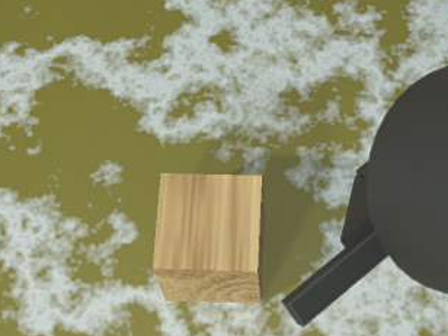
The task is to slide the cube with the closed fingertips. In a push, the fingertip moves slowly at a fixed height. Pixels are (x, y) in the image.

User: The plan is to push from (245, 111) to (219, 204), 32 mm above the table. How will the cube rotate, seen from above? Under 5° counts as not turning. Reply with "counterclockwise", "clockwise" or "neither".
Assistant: neither
